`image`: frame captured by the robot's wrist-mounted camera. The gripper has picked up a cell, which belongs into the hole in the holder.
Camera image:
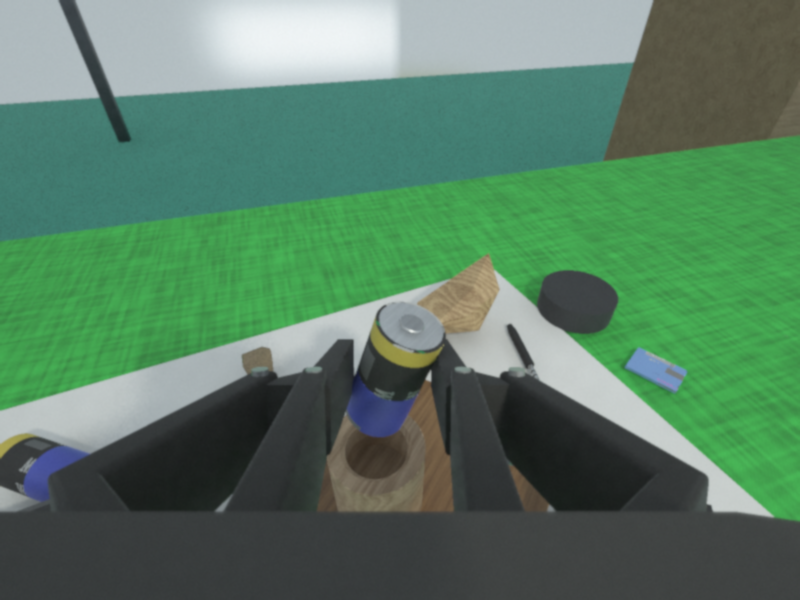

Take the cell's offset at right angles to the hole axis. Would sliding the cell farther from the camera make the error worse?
Yes
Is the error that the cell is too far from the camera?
Yes
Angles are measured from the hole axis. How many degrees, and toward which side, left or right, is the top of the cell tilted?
17 degrees, right
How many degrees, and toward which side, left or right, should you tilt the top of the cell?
17 degrees, left
